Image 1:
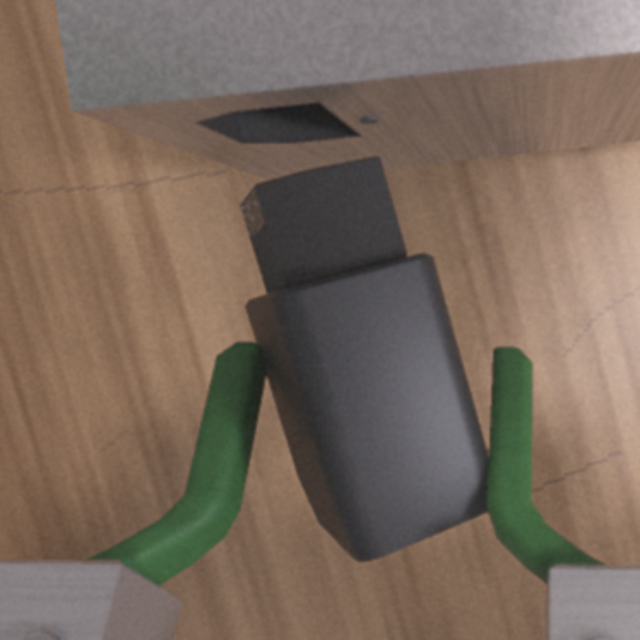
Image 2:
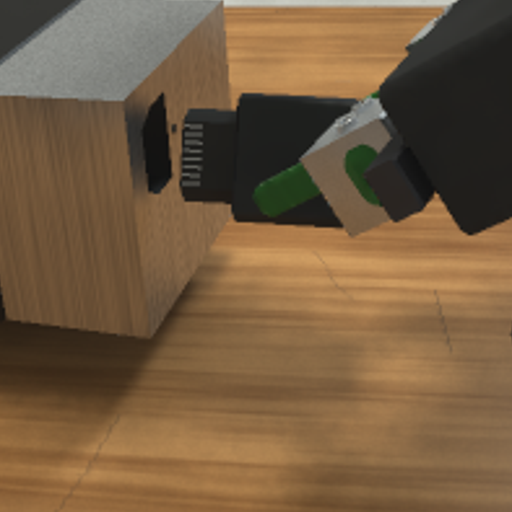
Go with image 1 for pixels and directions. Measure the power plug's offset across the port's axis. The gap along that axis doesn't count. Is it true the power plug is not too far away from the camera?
No

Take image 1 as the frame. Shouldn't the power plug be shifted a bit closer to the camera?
Yes

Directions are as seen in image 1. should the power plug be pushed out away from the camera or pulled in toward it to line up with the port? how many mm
pulled in toward the camera, 1.2 mm

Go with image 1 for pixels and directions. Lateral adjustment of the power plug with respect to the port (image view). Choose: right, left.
Left

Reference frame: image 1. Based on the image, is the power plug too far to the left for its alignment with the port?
No

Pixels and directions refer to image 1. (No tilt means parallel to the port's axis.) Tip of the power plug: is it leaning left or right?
Left.

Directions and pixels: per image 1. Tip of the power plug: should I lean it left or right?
Right.

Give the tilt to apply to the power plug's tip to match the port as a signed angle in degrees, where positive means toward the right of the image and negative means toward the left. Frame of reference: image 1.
+9°
